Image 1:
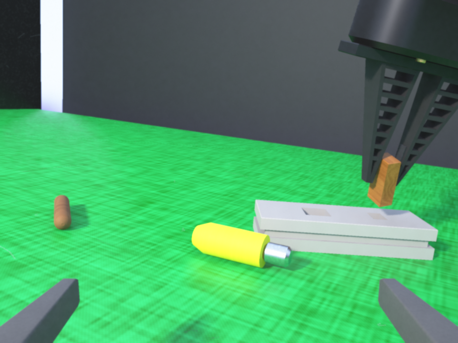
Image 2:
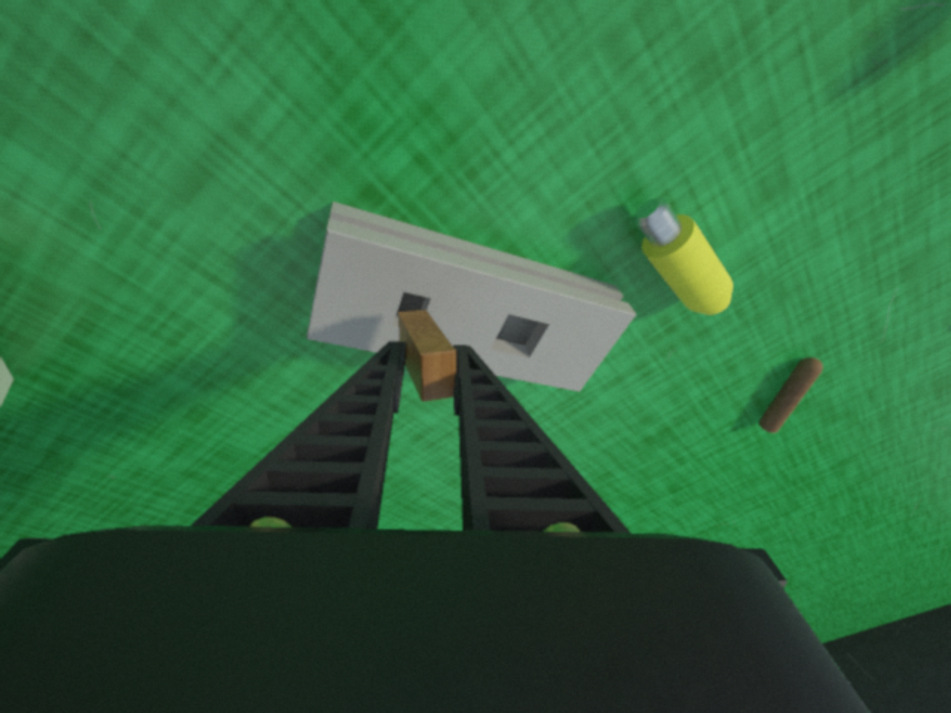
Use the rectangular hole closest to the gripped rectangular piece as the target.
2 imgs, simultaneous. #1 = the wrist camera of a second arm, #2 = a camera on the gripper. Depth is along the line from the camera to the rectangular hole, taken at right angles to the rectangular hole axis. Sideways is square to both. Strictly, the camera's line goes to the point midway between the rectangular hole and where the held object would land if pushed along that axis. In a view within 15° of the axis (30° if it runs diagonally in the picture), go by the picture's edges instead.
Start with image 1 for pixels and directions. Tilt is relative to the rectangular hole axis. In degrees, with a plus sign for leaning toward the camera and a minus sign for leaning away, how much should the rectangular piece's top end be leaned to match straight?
-18°
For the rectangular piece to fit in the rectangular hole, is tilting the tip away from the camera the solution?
No
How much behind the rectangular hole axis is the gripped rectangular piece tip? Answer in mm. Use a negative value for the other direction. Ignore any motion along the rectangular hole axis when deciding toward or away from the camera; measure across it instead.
0
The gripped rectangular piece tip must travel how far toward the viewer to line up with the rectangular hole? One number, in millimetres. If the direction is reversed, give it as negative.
0
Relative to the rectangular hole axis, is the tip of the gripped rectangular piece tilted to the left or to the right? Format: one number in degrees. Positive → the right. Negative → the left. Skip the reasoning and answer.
-2
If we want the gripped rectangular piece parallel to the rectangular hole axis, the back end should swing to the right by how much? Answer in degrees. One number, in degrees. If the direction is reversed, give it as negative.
-2
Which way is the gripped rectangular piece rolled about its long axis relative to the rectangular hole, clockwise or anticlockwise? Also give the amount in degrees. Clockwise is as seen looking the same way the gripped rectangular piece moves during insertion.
16° anticlockwise
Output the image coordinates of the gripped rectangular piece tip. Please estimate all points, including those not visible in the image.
(379, 200)
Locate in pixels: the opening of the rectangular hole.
(376, 216)
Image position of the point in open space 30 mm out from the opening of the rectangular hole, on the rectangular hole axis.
(384, 170)
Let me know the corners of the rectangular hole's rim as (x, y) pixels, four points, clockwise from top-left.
(366, 212), (379, 213), (387, 220), (373, 219)
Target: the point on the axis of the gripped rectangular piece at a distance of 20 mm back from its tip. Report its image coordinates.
(384, 173)
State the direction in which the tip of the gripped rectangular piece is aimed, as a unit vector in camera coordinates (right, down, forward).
[0.00, 0.87, 0.49]
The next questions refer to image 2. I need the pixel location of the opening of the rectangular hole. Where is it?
(411, 312)
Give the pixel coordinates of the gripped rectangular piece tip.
(412, 331)
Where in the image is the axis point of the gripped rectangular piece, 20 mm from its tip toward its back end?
(428, 358)
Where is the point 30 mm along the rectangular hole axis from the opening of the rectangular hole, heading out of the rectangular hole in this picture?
(415, 376)
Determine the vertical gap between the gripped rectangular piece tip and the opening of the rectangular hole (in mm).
10
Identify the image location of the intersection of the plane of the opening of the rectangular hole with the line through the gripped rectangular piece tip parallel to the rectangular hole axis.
(411, 312)
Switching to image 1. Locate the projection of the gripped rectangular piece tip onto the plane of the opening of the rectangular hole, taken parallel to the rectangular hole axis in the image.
(376, 216)
